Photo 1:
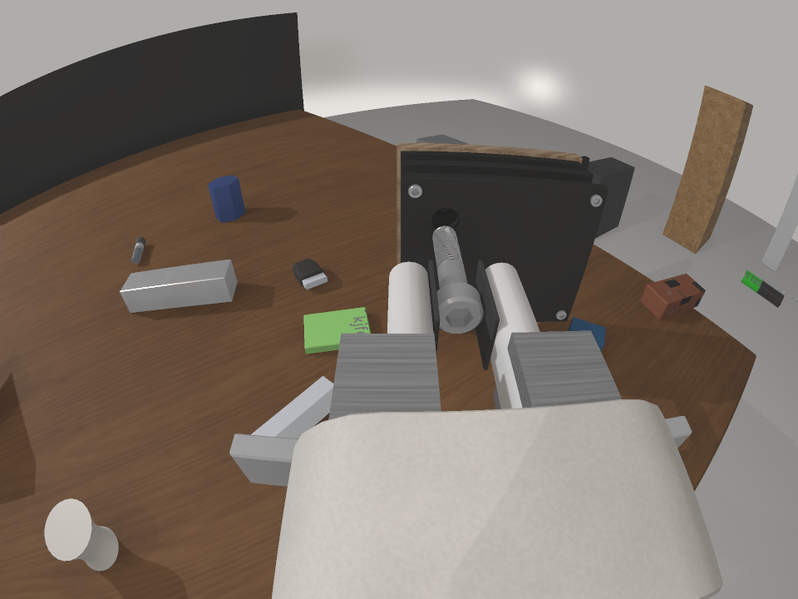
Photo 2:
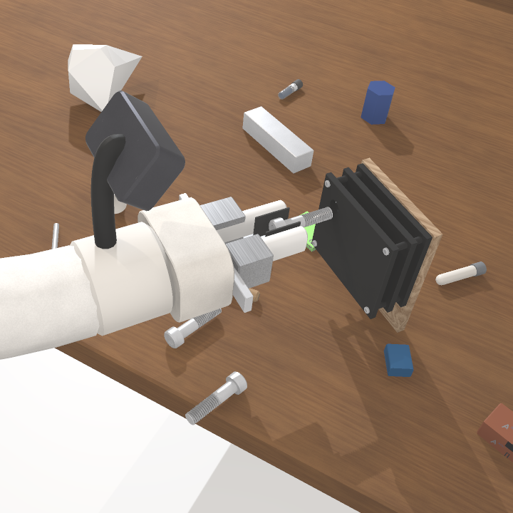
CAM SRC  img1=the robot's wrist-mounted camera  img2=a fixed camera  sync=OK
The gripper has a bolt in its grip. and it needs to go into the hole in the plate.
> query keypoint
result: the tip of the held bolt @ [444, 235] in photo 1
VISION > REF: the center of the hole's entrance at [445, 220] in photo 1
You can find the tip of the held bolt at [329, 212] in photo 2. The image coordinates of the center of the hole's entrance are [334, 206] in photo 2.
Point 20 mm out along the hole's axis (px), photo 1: [451, 245]
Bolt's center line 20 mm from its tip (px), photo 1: [449, 263]
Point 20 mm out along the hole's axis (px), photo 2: [311, 213]
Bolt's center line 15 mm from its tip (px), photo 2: [313, 217]
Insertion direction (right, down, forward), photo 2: [0.88, -0.28, 0.38]
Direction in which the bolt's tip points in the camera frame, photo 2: [0.88, -0.28, 0.38]
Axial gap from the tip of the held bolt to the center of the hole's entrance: 2.7 mm
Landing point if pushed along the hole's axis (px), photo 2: [332, 211]
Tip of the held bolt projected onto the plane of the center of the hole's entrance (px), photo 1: [443, 232]

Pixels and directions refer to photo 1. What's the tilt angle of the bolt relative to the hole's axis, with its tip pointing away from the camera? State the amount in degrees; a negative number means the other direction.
0

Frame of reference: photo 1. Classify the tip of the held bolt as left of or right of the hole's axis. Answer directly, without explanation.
Left

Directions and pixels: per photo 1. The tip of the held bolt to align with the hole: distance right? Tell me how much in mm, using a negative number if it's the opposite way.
1.8

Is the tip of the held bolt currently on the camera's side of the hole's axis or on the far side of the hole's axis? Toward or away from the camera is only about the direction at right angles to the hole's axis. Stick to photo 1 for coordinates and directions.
Far side

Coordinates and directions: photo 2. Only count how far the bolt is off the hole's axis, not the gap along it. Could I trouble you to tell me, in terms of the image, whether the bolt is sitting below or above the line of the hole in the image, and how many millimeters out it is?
Below, 3.5 mm

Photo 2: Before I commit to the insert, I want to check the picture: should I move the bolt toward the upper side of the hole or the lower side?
Move it toward the upper side in the picture.
